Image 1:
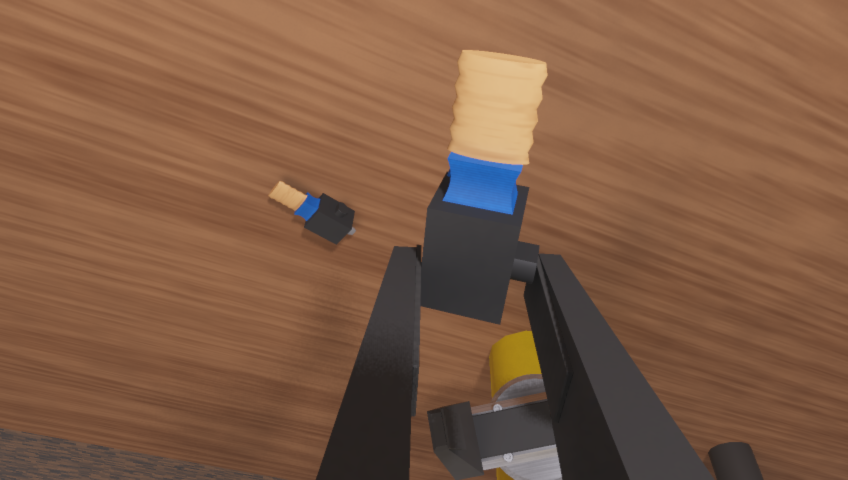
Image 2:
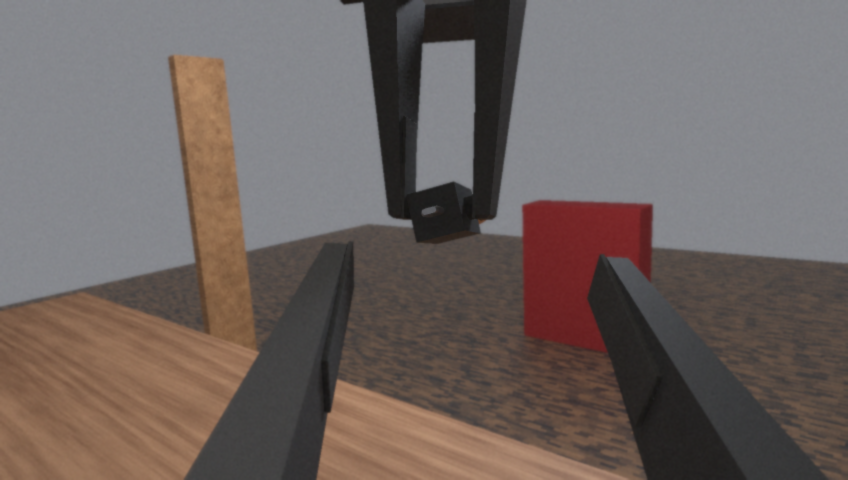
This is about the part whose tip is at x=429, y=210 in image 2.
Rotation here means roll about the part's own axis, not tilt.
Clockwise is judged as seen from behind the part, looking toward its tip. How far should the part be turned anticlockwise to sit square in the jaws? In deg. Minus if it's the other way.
14.1
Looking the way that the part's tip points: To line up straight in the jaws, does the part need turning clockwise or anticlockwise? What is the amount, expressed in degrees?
14.1° anticlockwise
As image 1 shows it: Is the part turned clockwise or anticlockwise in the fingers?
Clockwise
